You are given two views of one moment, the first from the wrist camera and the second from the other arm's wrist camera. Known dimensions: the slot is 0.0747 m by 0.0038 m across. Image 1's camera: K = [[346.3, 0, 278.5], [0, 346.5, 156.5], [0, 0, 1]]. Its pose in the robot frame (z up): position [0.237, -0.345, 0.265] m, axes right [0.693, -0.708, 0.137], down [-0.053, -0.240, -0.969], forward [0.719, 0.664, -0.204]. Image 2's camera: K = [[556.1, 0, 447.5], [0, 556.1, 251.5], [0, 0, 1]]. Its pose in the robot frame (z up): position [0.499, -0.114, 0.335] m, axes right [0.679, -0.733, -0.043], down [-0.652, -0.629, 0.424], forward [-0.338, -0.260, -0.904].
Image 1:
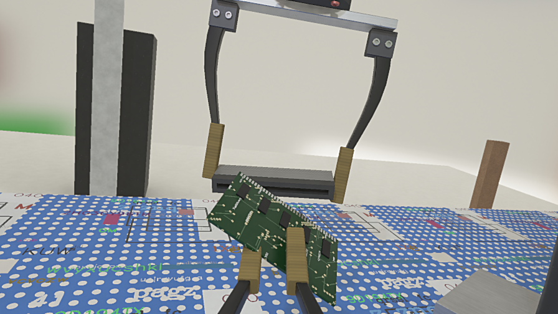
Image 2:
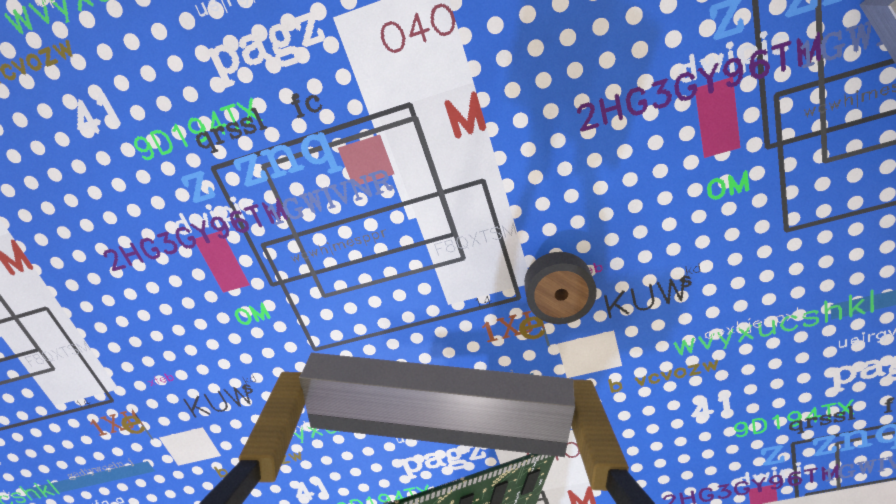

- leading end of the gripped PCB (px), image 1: (288, 206)
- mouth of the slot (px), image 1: (272, 189)
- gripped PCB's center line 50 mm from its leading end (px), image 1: (272, 258)
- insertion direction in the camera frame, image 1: [0.06, -0.37, 0.93]
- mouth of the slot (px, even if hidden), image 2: (437, 428)
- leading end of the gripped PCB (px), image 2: (470, 476)
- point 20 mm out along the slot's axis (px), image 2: (437, 464)
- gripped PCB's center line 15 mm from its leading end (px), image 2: (464, 500)
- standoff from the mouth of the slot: 23.2 mm
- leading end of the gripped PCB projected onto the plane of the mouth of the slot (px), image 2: (472, 434)
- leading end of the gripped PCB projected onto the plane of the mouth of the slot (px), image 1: (289, 189)
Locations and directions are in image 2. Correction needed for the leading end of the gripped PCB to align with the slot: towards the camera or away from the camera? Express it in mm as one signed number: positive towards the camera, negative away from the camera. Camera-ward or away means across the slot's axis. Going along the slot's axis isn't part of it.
-2.2
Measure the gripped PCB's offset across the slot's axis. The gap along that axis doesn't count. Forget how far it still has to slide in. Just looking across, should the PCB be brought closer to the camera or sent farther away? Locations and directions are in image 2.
farther away
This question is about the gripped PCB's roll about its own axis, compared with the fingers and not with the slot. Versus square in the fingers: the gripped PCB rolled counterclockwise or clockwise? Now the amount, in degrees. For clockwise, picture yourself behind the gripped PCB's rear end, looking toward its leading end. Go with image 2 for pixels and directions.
clockwise, 32°
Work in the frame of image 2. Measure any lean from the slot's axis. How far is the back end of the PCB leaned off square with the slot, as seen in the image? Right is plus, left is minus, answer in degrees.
-7°
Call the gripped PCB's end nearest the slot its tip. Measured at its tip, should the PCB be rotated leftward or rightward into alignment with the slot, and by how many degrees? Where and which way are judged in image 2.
Leftward, 7°
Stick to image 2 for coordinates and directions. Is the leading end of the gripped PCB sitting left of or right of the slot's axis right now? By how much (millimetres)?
right, 11.3 mm
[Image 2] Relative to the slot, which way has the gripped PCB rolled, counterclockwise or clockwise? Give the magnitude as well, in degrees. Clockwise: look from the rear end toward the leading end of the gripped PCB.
clockwise, 32°
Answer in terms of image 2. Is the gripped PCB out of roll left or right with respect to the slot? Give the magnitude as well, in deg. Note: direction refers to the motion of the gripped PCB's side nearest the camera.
right, 32°
